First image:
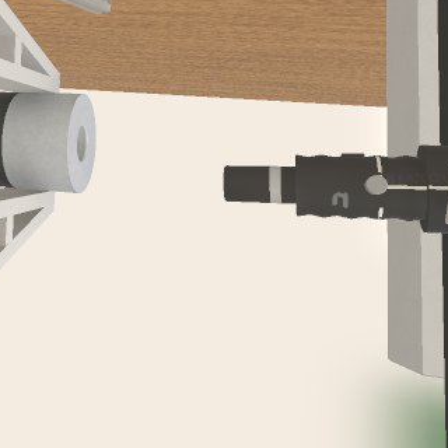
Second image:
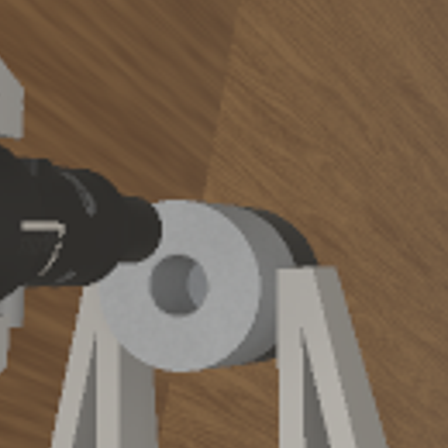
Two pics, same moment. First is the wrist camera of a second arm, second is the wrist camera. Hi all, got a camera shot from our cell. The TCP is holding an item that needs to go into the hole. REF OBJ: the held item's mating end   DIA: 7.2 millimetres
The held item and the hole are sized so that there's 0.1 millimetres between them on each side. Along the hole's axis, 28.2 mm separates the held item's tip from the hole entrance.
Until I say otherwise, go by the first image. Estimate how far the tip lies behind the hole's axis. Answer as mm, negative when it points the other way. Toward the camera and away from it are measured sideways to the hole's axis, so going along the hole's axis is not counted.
6.1

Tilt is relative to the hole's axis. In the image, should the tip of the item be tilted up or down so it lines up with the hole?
up

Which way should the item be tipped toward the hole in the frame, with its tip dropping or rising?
rising
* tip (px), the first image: (225, 183)
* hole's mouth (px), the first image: (82, 143)
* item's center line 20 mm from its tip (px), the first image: (336, 186)
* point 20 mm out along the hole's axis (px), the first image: (179, 148)
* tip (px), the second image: (132, 229)
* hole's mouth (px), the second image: (176, 285)
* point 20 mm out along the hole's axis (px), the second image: (109, 285)
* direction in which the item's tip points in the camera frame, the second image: [0.59, 0.08, 0.80]
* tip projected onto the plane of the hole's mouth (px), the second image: (226, 235)
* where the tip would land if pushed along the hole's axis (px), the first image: (89, 173)
